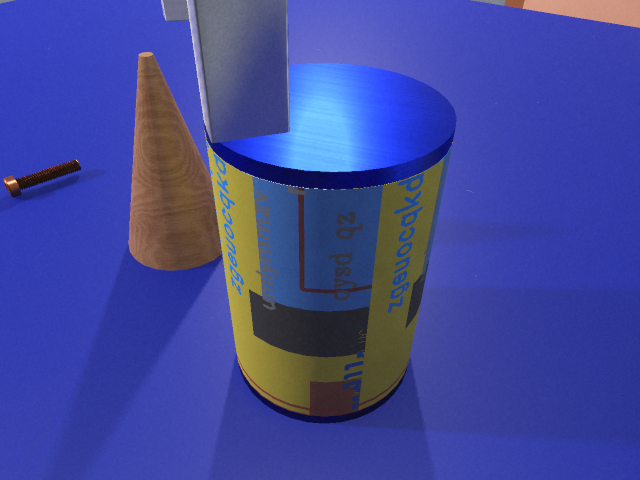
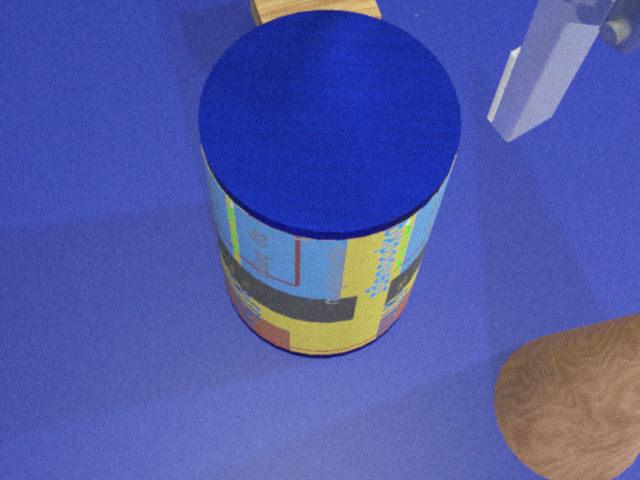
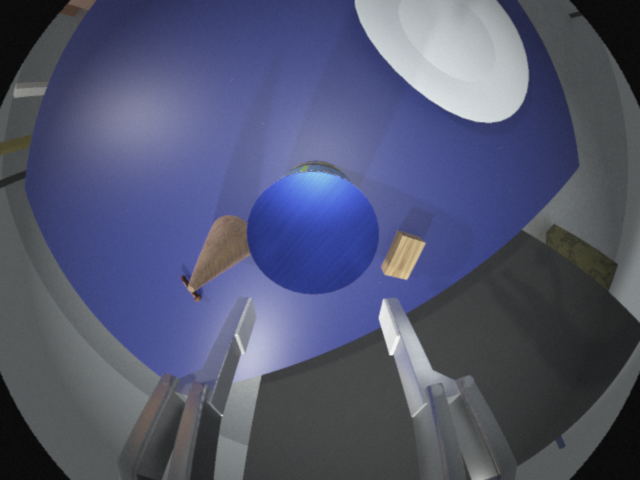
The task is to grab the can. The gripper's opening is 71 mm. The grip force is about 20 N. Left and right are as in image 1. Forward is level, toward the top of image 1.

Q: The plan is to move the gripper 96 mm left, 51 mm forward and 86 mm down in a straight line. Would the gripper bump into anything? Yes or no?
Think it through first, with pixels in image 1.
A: Path of the gripper's tip: (211, 59) to (36, 214)
Height above the table: 128 mm to 42 mm
Nothing is in the way.
Answer: No
